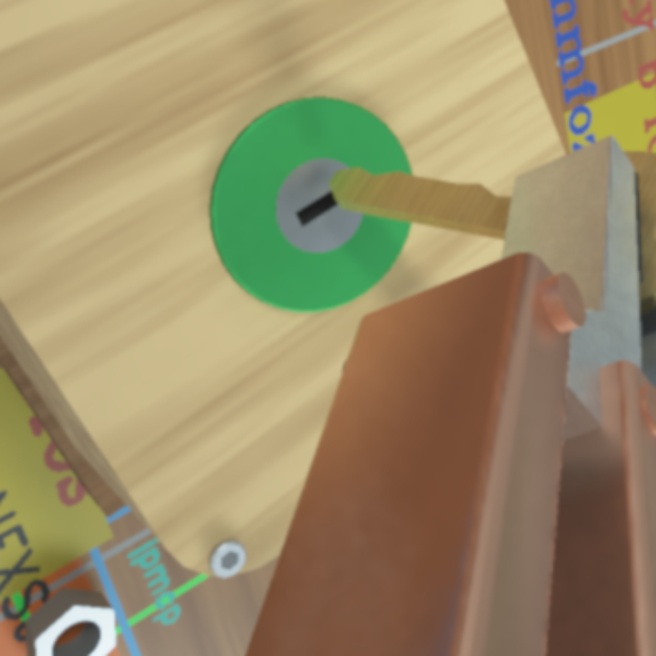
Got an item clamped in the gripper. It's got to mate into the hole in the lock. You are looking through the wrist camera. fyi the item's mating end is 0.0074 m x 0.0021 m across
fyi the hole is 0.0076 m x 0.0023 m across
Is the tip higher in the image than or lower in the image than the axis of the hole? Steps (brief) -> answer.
Tip at (335, 181), hole at (321, 205)
Gap along the axis ≈ 3.1 mm
Pushed straight in, it lands at (326, 179)
Its miss has a component of 26.9 px toward the top of the picture
Scale that way ≈ 7.14 px/mm
Offset = 26.9 / 7.14 = 3.8 mm
So: Higher
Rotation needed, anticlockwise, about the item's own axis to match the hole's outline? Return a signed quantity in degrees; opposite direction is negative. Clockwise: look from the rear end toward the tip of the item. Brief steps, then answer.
Across its tip, its midline runs from (331, 187) to (340, 175)
Matched to the hole, that would run from (331, 185) to (340, 177)
So it's rolled about 15° anticlockwise
So: -15
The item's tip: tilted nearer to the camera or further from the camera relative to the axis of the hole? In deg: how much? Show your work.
If it were straight, the item would be seen about 27° from end-on
It's seen about 50° from end-on
Its rear end leans 50 - 27 = 23° further from the camera, so its tip points nearer to the camera
So: Nearer, 23°
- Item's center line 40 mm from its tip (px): (590, 225)
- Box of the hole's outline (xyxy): [295, 184, 347, 227]
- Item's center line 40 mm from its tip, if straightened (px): (499, 218)
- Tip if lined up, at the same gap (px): (331, 208)
